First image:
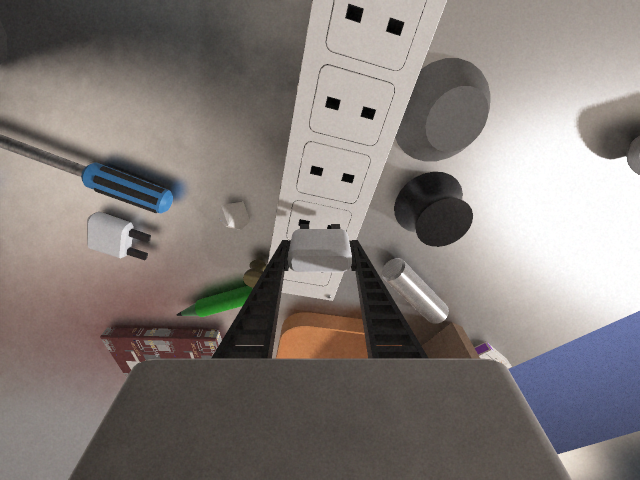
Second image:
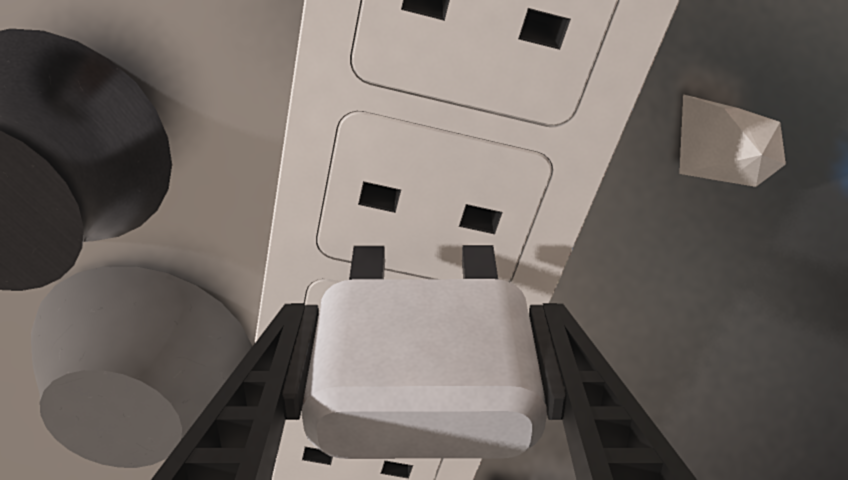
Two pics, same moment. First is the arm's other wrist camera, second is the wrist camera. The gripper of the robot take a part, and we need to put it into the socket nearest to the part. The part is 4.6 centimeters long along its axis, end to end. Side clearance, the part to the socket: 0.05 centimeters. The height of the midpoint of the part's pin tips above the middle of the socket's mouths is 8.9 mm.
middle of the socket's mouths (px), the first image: (318, 226)
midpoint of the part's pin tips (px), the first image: (320, 226)
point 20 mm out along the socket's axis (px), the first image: (318, 240)
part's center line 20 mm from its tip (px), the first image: (320, 240)
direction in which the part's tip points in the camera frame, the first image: [0.00, -0.50, 0.86]
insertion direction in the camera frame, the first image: [-0.02, -0.55, 0.84]
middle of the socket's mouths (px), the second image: (430, 208)
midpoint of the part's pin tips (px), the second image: (423, 251)
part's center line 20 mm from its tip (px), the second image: (423, 317)
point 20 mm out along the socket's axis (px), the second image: (429, 261)
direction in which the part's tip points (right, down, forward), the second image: [0.00, -0.58, 0.81]
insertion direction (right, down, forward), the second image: [0.02, -0.54, 0.84]
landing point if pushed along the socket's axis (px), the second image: (424, 228)
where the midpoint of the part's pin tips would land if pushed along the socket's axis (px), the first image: (319, 220)
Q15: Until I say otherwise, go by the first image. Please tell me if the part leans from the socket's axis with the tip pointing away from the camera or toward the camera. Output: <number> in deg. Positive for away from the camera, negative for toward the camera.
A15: 3.0
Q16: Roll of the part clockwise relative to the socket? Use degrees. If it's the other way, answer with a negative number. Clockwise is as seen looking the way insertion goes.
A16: -13.7
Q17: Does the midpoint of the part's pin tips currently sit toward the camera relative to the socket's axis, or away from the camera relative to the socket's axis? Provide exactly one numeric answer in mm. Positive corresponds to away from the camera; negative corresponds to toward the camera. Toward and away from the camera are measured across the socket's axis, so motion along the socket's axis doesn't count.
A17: -5.1
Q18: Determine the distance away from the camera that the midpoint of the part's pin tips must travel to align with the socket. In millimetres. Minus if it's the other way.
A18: 5.1
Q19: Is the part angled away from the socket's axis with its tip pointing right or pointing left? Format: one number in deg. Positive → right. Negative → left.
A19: 1.0
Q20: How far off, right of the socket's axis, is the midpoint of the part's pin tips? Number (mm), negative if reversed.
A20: 1.4
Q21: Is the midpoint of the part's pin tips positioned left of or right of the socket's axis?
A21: right
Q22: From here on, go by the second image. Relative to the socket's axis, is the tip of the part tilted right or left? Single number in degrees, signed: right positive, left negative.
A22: -1.2
